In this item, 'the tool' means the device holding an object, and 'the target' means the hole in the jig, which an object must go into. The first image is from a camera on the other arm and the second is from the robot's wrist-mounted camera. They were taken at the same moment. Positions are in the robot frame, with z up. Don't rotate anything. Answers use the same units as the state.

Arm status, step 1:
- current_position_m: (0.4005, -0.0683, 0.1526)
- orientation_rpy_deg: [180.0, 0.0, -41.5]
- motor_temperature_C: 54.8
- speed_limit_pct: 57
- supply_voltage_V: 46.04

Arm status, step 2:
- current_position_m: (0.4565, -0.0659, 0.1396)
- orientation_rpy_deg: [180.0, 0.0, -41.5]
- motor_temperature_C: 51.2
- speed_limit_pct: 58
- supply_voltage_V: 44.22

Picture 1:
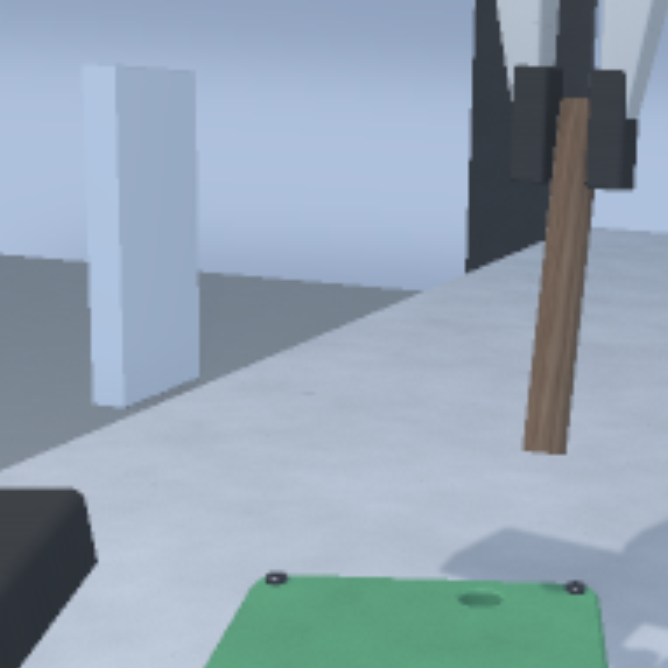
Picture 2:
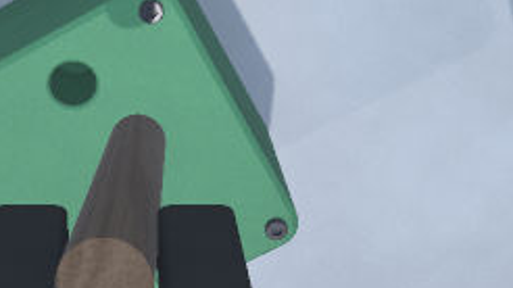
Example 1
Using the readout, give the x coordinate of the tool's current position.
0.4565 m
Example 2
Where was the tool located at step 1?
(0.4005, -0.0683, 0.1526)
